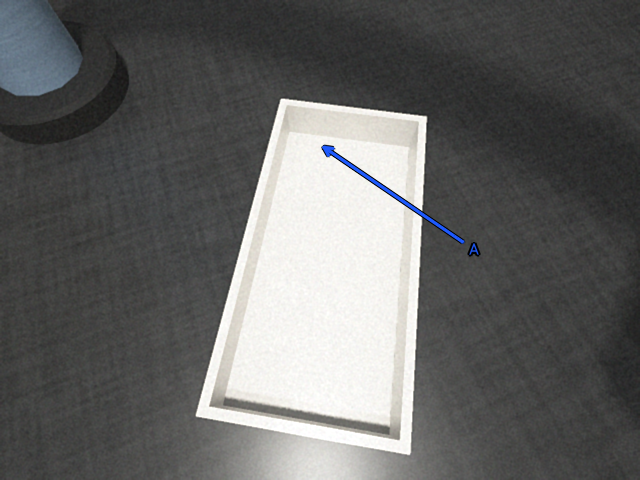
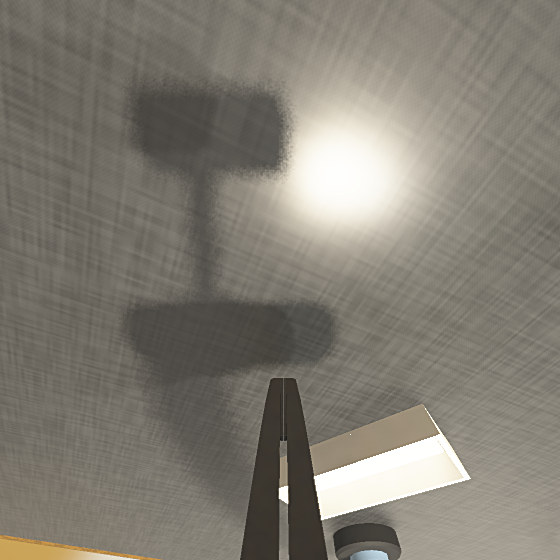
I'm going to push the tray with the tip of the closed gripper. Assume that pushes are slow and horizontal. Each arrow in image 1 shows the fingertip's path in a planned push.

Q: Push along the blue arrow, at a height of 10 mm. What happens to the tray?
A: It slides, and turns counterclockwise by about 35° (seen from above).
